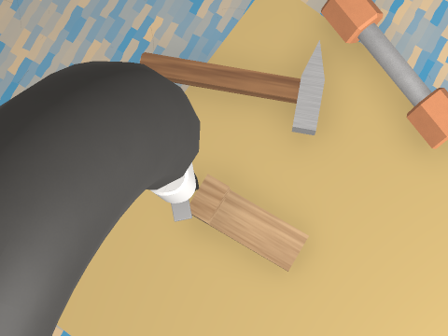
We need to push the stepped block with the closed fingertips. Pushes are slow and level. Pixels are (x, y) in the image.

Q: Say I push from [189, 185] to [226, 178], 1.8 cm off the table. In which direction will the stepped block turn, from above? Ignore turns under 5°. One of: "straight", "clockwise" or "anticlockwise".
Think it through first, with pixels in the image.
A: In the image, it goes mostly right.
The center of mass is at [238, 218].
The push's line passes above the center of mass.
Pushing right, above the center of mass, turns it clockwise.
Answer: clockwise
